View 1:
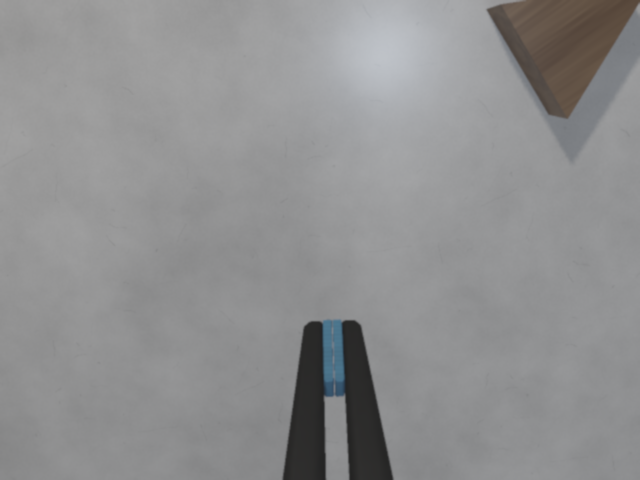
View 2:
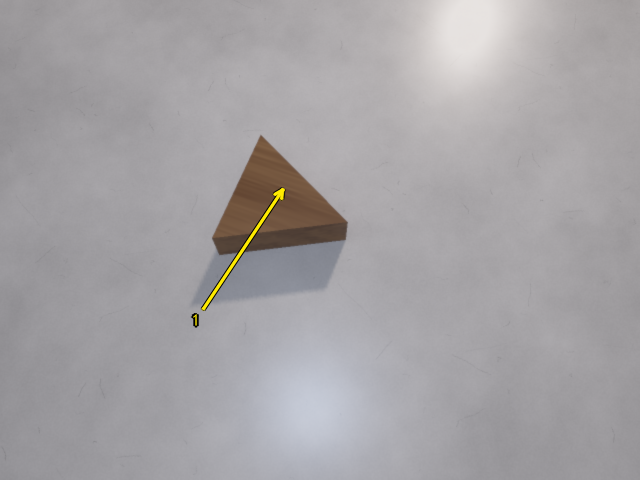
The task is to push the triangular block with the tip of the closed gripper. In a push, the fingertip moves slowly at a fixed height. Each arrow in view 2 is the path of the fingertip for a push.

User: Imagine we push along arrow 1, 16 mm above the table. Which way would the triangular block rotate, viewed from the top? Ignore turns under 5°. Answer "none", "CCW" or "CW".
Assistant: CW
